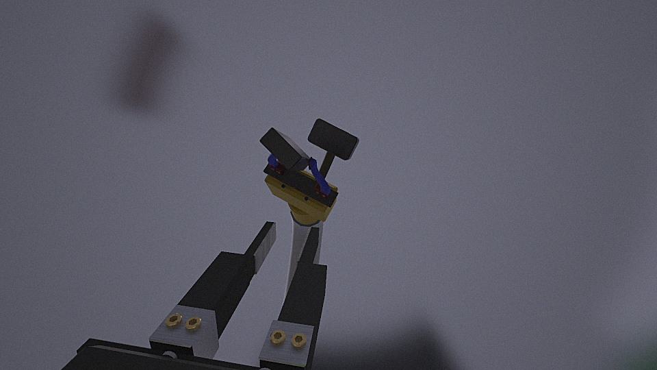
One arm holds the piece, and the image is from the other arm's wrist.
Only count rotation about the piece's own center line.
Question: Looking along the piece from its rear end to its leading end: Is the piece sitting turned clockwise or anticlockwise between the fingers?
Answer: Anticlockwise
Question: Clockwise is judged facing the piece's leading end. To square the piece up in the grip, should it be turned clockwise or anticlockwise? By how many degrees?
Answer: Anticlockwise, 18°
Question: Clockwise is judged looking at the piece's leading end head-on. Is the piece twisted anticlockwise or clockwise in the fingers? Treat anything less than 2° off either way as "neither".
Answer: Clockwise
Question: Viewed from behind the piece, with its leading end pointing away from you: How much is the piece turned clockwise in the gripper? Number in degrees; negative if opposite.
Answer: -18
